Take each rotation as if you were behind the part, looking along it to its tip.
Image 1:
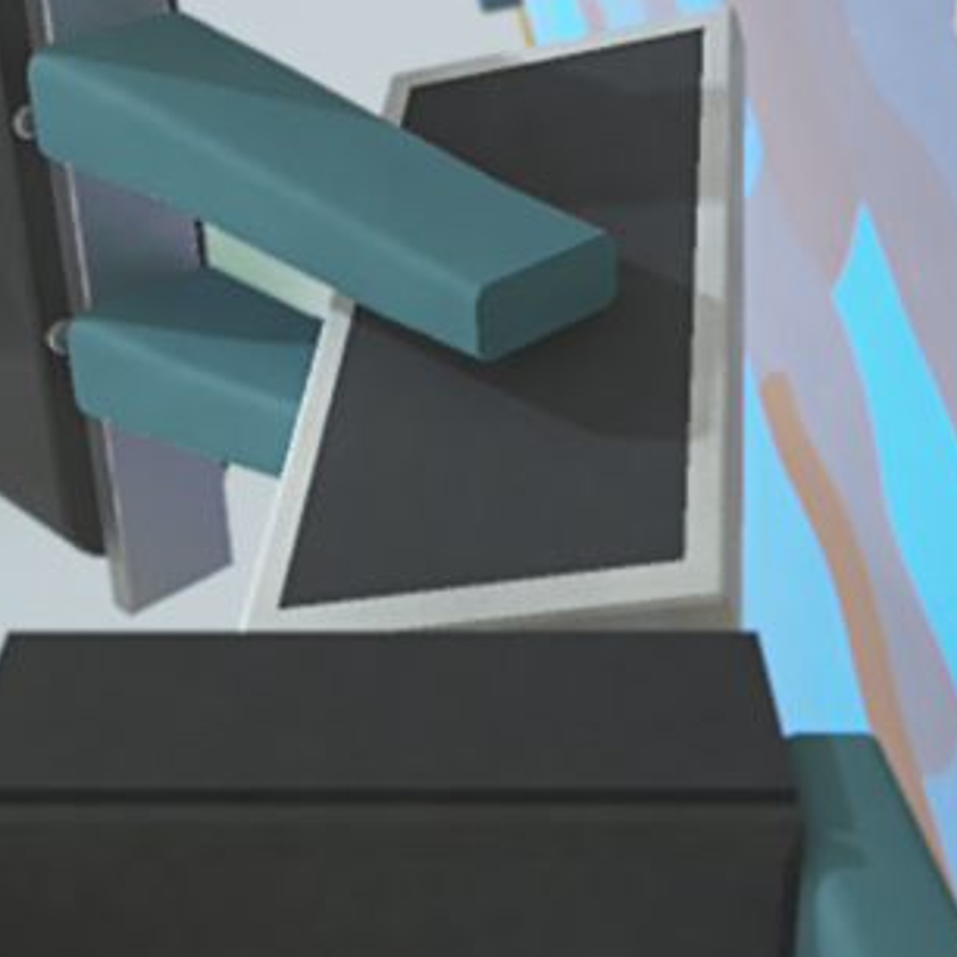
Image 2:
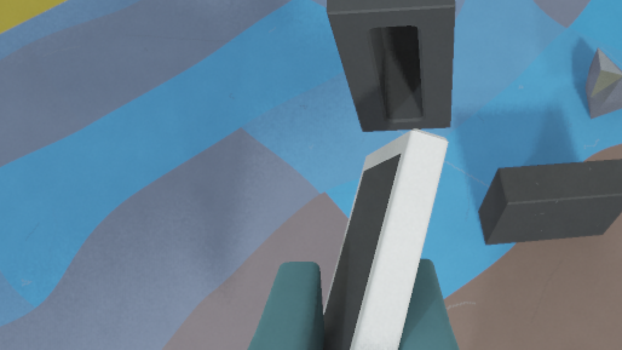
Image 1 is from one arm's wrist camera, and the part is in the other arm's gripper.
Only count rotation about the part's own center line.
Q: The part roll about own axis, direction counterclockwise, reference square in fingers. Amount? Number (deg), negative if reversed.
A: -13
